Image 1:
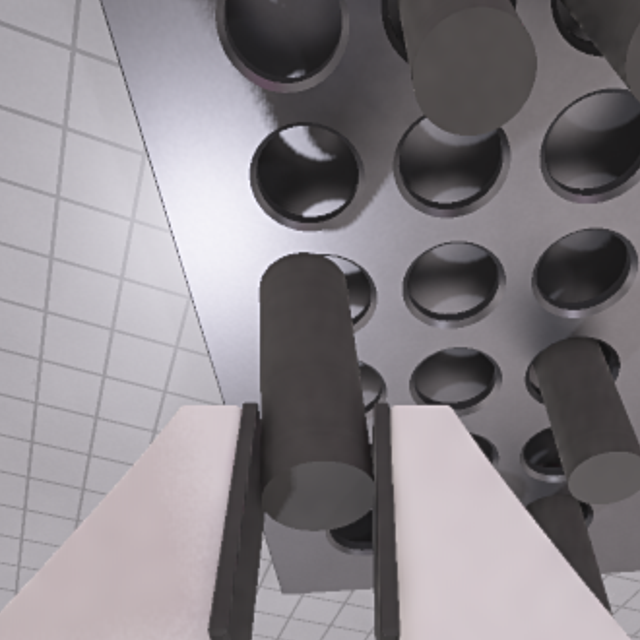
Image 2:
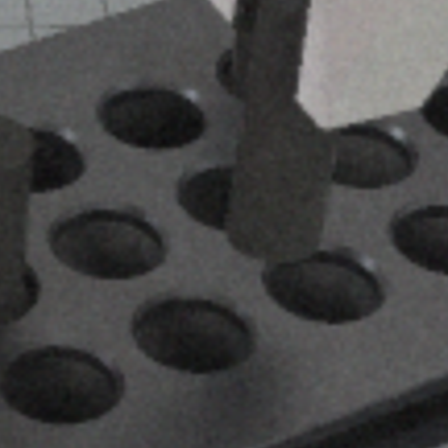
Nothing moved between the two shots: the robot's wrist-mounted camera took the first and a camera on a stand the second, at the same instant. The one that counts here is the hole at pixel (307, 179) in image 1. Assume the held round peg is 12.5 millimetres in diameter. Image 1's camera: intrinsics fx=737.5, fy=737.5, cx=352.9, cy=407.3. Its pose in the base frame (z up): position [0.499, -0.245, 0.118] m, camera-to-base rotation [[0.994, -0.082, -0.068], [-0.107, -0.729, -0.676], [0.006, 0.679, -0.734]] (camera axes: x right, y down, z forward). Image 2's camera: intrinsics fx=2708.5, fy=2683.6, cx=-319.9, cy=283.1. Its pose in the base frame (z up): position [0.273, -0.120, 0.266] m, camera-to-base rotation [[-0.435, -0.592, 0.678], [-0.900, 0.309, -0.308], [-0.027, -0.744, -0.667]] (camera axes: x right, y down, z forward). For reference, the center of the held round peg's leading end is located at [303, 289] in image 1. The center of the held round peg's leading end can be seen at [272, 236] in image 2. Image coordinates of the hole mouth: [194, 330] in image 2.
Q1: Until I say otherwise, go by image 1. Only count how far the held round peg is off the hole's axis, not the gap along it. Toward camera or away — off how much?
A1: 9.7 mm away from the camera.
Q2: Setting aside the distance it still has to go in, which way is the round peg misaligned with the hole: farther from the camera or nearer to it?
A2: Farther
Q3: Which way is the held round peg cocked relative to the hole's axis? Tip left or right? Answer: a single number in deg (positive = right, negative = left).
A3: -5
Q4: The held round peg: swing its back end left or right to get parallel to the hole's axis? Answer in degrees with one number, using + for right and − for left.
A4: -5
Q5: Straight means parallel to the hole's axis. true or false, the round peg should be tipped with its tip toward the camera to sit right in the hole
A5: false
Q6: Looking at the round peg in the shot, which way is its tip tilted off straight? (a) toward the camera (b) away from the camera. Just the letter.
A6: a
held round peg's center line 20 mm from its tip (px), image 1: [311, 387]
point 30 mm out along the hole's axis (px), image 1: [297, 294]
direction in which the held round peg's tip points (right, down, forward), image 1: [-0.09, -0.72, 0.68]
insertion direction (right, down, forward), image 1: [-0.01, -0.68, 0.73]
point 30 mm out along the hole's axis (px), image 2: [217, 160]
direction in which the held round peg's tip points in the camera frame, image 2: [0.00, 0.81, 0.59]
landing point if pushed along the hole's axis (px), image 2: [260, 314]
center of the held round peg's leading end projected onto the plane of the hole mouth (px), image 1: [307, 238]
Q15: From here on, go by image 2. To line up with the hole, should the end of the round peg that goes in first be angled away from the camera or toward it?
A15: away
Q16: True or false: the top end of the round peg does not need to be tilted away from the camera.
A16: True
